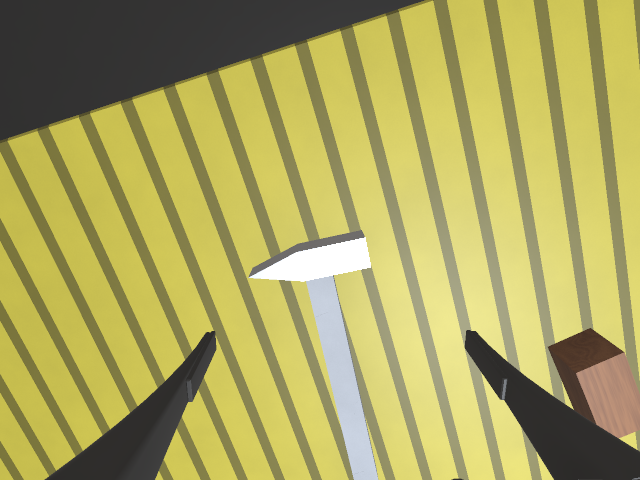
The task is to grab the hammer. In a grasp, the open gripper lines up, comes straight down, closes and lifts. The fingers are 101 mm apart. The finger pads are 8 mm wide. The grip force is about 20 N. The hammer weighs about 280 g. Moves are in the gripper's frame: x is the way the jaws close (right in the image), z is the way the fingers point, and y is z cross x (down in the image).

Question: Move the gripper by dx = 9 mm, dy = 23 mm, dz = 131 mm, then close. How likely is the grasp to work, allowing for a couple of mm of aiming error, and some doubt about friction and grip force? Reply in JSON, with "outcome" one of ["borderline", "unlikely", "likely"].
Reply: {"outcome": "borderline"}
